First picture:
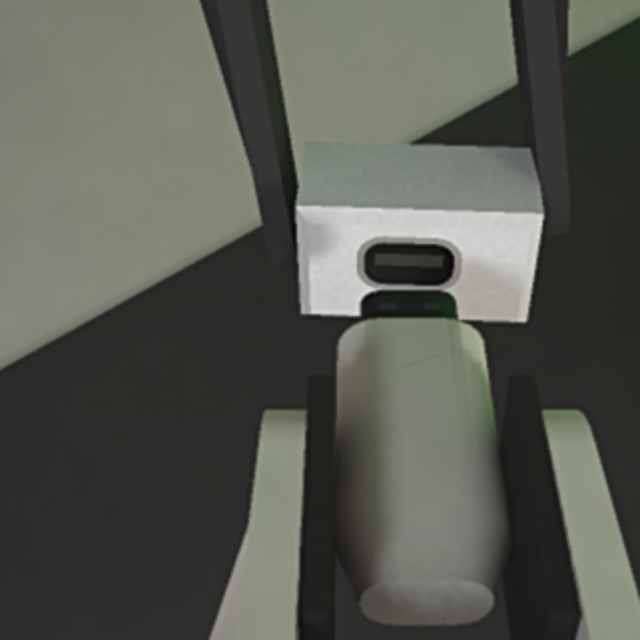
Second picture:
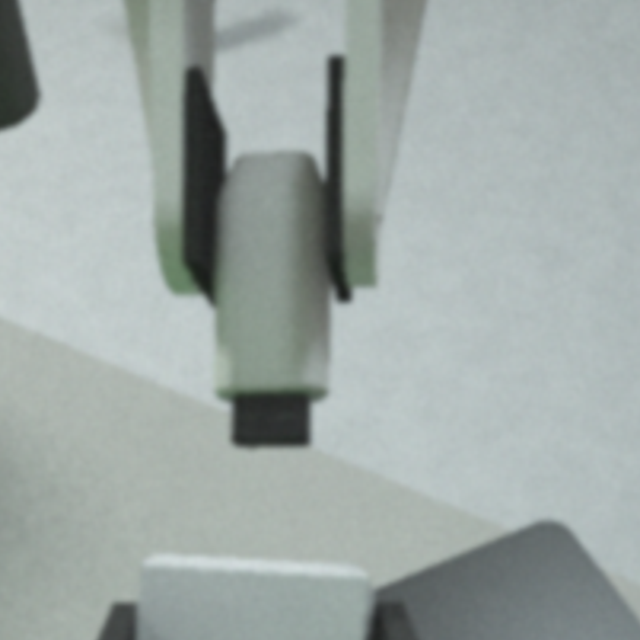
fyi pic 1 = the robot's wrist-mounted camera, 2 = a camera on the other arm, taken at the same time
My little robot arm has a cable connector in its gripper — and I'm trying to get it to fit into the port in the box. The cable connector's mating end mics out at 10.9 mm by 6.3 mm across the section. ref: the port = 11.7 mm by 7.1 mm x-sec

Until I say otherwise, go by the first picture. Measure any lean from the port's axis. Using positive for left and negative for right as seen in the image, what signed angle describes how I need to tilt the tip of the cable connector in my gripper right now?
-3°

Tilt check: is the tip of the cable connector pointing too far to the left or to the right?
left

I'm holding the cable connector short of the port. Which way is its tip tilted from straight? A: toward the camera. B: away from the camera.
B

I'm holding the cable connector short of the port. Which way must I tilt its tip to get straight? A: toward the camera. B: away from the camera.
A

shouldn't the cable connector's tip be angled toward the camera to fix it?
yes

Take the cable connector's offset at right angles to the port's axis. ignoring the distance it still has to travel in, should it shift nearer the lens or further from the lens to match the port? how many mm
further from the lens, 6 mm

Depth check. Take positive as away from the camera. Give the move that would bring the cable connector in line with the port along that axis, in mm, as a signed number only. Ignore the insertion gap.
+6

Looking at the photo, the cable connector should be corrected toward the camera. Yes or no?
No
